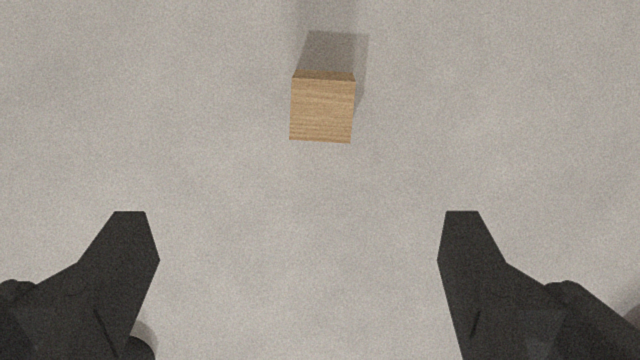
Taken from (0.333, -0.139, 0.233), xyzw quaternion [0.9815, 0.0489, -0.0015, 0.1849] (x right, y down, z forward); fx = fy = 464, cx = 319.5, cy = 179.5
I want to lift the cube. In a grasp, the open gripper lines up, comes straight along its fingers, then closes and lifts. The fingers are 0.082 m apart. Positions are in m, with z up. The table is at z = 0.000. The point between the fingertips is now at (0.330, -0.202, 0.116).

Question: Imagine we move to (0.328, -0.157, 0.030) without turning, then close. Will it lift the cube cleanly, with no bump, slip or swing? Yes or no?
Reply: No

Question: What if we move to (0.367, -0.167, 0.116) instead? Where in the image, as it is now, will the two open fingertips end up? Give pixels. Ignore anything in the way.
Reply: (293, 129) and (613, 127)

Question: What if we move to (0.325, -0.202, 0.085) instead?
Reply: (170, 193) and (406, 193)

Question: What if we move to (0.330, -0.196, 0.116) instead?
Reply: (152, 215) and (445, 215)

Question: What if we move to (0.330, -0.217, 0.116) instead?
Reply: (155, 281) and (431, 281)
